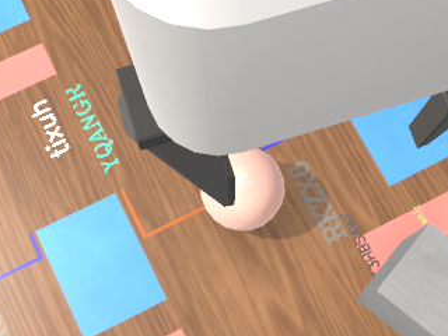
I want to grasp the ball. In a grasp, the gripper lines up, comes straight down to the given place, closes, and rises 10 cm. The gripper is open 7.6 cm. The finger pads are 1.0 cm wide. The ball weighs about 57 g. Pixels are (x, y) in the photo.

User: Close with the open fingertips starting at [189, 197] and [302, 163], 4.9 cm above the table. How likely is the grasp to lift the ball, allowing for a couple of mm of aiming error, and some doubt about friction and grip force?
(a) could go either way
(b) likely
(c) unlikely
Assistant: c
